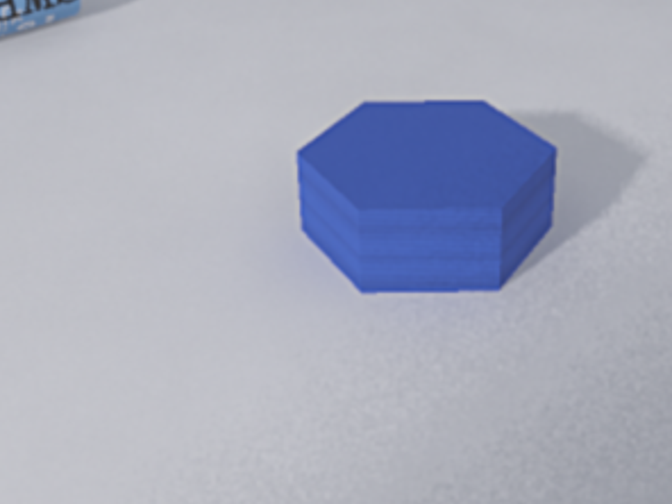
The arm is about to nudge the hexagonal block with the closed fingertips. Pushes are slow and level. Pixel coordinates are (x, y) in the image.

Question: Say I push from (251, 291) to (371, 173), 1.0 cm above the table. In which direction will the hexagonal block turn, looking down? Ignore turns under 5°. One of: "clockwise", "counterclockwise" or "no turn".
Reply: clockwise
